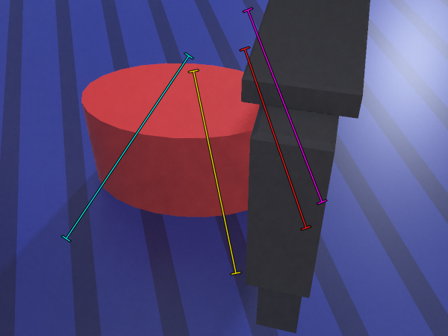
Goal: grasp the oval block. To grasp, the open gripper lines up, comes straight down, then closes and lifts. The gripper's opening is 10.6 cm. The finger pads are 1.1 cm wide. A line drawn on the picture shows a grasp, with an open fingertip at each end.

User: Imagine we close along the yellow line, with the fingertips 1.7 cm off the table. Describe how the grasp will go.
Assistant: It's held firmly, and lifts cleanly.
